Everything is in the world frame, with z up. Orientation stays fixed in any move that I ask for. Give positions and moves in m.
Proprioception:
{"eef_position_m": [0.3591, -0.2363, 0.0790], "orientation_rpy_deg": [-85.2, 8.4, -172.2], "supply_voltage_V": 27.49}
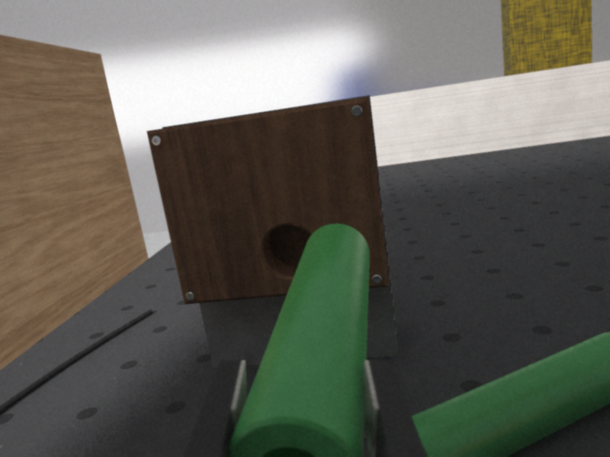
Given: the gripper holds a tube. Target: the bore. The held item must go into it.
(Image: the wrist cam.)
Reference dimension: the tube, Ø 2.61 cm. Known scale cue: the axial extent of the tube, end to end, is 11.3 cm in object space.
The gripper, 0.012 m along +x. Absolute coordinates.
[0.3711, -0.2363, 0.0790]
